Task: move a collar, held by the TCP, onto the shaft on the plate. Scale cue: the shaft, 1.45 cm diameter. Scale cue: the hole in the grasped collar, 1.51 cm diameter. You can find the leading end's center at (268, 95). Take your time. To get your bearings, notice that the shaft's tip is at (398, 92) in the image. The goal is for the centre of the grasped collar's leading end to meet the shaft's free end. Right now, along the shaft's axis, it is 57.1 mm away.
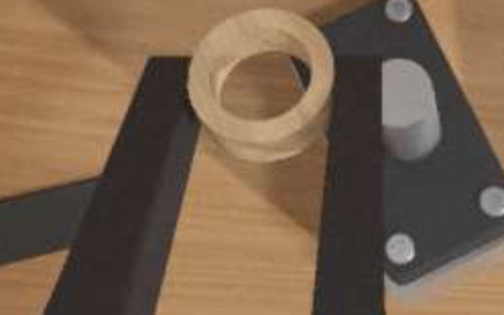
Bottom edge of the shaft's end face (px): (398, 126)
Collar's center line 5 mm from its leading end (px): (263, 81)
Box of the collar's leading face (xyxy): [198, 33, 338, 162]

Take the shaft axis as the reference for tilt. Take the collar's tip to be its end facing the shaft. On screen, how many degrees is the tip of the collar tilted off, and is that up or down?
10°, down
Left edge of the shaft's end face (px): (363, 93)

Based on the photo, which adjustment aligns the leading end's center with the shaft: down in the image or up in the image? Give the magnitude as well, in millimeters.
15 mm up
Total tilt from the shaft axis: 10°
